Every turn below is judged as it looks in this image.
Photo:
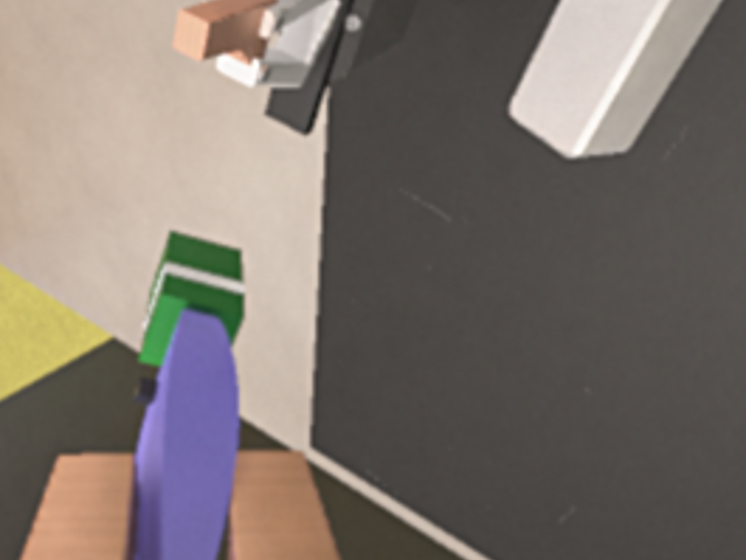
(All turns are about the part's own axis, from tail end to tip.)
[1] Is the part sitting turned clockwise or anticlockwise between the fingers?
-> Clockwise
